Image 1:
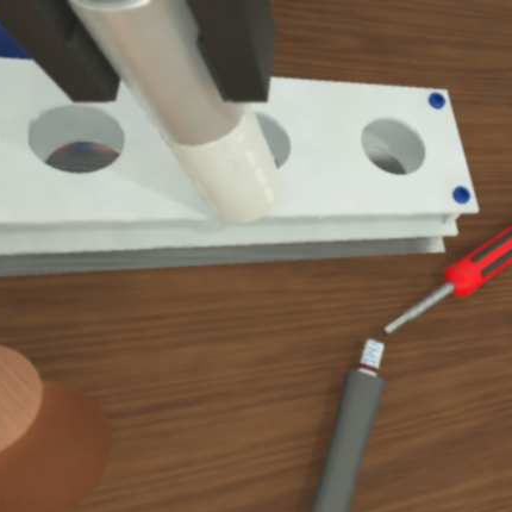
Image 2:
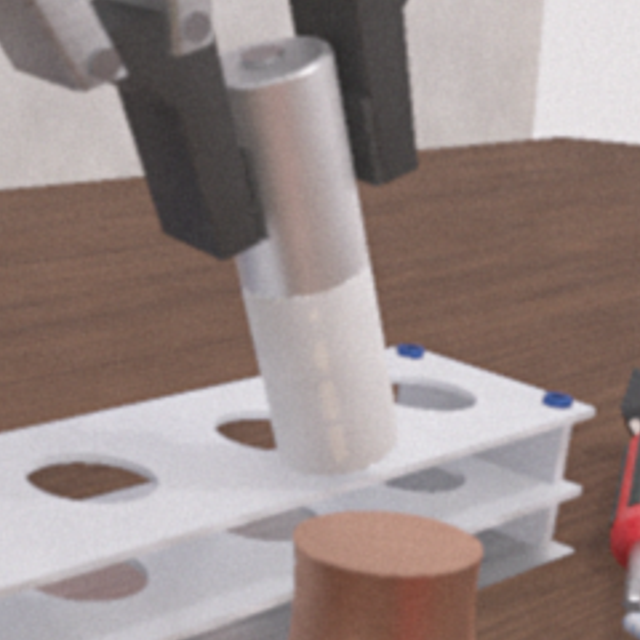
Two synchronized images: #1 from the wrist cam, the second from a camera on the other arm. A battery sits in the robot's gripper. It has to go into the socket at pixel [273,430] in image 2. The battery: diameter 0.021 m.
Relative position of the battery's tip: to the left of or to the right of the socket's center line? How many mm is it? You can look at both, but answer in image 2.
right, 12 mm

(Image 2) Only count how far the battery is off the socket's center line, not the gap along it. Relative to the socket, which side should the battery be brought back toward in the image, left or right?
Left

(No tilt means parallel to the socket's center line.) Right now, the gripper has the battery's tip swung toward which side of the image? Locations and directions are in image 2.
Right

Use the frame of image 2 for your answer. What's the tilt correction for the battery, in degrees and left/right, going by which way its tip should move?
16° left

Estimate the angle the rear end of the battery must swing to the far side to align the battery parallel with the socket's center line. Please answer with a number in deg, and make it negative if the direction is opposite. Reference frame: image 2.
14

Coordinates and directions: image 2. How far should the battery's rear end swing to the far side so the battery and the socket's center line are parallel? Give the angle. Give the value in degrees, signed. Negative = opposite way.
14

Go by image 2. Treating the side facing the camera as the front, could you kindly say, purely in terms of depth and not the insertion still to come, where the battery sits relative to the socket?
In front of it

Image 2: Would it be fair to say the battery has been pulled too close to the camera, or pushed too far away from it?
pulled
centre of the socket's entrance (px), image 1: (252, 141)
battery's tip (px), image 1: (244, 189)
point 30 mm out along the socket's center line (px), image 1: (264, 71)
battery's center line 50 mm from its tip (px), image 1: (169, 52)
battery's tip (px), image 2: (338, 442)
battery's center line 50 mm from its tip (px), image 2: (286, 179)
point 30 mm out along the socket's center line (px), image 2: (292, 273)
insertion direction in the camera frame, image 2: [-0.08, 0.95, 0.29]
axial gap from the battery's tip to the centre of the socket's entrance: 5 mm
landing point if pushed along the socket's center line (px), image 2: (335, 468)
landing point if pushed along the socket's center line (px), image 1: (243, 198)

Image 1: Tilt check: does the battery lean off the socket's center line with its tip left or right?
right

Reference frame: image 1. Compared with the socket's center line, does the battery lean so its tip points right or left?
right
